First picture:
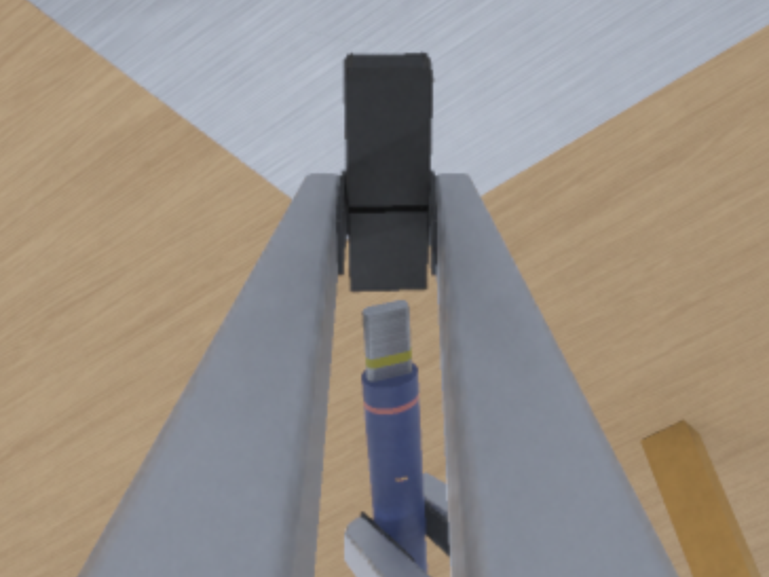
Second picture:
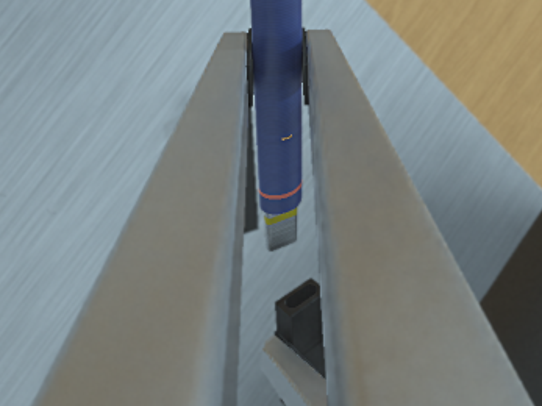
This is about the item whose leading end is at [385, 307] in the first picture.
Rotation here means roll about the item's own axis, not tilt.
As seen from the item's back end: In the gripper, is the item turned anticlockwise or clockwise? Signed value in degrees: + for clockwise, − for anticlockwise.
-26.0

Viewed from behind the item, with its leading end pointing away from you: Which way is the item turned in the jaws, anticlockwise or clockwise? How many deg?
anticlockwise, 26.0°
